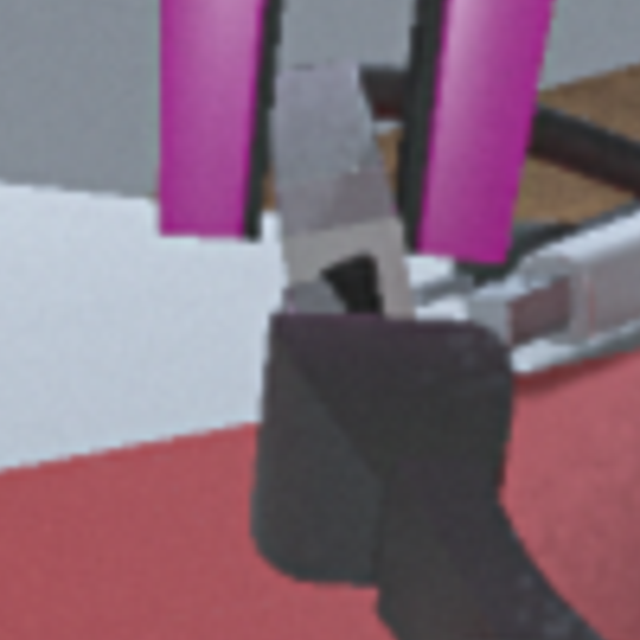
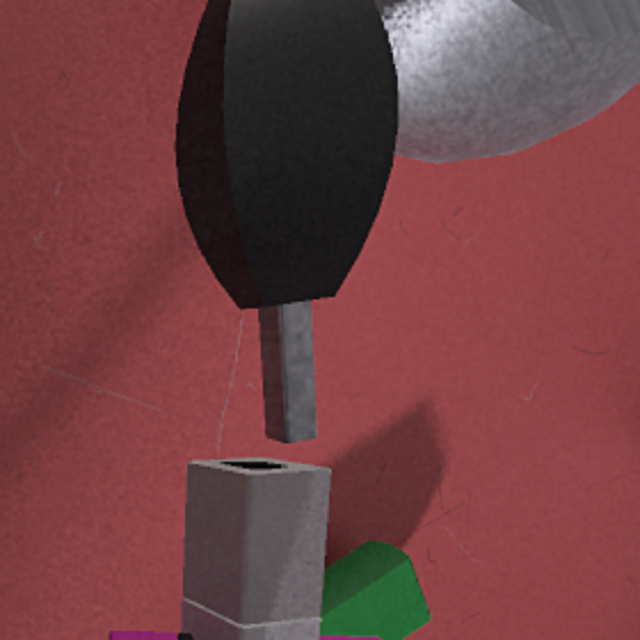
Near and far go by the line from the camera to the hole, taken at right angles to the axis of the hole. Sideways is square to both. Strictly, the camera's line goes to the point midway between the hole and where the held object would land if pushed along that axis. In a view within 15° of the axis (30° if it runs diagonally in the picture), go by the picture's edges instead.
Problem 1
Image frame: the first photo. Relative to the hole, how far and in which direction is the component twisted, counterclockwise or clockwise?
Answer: It's twisted 15° clockwise.
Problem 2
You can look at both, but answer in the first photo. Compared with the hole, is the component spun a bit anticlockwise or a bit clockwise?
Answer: clockwise
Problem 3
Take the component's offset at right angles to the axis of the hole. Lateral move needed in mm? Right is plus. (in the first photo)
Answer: 2.8 mm
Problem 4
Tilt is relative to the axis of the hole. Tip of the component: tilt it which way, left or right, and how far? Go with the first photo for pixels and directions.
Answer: 7° to the right
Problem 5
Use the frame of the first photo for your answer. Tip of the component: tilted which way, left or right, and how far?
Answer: 7° to the left
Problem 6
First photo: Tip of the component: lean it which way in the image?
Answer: Right
